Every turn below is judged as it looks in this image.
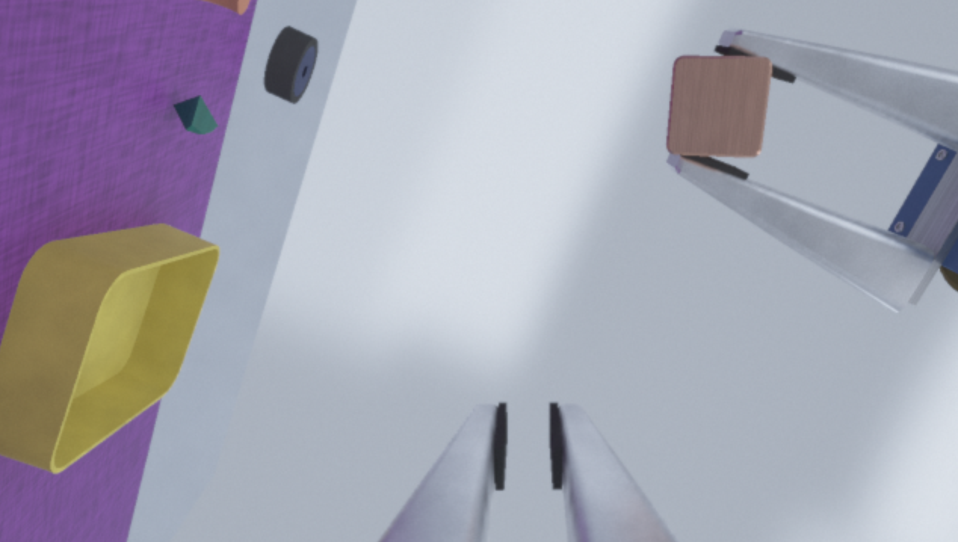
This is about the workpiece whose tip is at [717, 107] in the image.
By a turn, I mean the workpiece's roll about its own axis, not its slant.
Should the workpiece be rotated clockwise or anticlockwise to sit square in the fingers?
clockwise
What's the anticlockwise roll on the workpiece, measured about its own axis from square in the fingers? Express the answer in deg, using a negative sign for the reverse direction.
19
